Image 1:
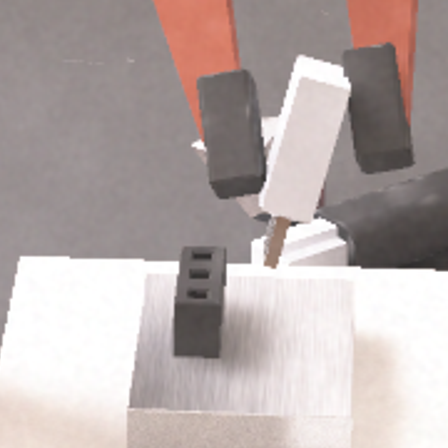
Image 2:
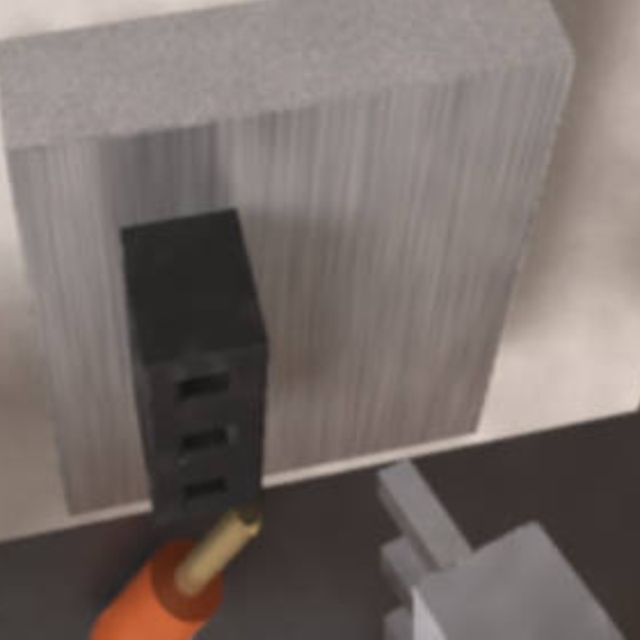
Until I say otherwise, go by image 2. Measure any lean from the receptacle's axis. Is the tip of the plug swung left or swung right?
It's swung left.
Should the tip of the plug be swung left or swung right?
It should be swung right.
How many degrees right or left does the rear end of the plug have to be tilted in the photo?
16° left.
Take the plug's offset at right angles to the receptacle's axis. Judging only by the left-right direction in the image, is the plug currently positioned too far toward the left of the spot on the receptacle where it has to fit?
No
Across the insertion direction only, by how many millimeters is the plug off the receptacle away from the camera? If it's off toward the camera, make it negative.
+8.8 mm
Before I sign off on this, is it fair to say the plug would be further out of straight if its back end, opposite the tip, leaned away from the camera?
No
